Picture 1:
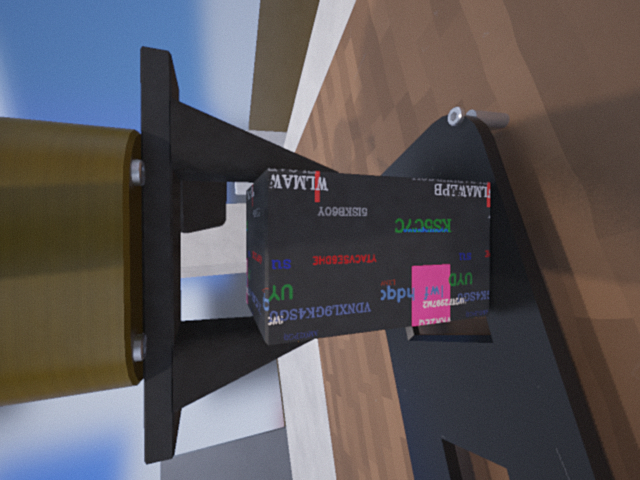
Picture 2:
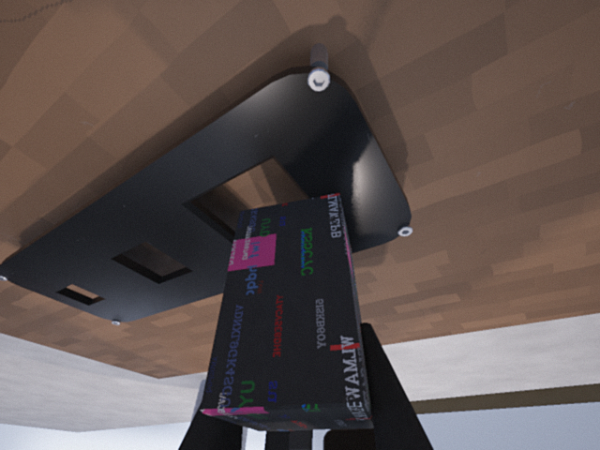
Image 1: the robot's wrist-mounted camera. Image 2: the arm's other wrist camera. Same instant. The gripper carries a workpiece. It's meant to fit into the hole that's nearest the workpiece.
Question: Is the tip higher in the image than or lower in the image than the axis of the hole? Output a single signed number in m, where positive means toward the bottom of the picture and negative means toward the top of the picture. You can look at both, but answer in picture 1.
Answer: -0.0114

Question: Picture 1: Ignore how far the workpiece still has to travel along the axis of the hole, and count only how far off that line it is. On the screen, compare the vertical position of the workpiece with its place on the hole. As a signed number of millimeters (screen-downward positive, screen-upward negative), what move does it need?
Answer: +11.4 mm

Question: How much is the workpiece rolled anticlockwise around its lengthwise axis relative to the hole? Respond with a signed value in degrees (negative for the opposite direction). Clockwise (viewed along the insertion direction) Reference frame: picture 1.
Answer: -18.7

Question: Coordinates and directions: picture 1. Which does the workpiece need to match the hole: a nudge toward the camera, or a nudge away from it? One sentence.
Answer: It needs a nudge away from the camera.

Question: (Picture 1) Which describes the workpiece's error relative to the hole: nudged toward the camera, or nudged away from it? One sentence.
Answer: It's nudged toward the camera.

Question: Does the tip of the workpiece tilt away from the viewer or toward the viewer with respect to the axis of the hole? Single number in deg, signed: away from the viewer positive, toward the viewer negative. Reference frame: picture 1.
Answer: 1.2

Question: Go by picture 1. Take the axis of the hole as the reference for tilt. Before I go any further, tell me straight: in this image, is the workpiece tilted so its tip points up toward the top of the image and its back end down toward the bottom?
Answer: No

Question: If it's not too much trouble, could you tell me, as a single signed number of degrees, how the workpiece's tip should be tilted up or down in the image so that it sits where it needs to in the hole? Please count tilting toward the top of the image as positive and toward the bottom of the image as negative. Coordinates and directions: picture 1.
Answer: +2.4°
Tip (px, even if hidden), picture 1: (443, 245)
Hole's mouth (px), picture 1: (427, 279)
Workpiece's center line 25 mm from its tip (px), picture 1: (379, 247)
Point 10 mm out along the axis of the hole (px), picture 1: (405, 282)
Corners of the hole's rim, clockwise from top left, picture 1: (389, 242), (450, 209), (486, 336), (409, 335)
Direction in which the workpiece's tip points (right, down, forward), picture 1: [0.94, -0.01, 0.34]
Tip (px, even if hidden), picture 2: (300, 232)
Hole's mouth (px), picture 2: (262, 218)
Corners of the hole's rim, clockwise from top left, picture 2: (188, 205), (272, 161), (331, 230), (255, 257)
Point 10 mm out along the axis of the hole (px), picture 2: (258, 238)
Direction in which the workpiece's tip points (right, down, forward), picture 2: [0.00, -0.74, 0.67]
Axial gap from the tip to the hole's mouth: 0.0012 m
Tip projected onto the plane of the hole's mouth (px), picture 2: (300, 230)
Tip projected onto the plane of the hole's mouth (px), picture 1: (446, 245)

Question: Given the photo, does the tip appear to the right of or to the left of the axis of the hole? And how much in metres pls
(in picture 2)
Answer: Right, 0.0163 m

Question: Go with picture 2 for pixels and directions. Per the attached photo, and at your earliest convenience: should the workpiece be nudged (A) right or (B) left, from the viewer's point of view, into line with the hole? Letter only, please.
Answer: B
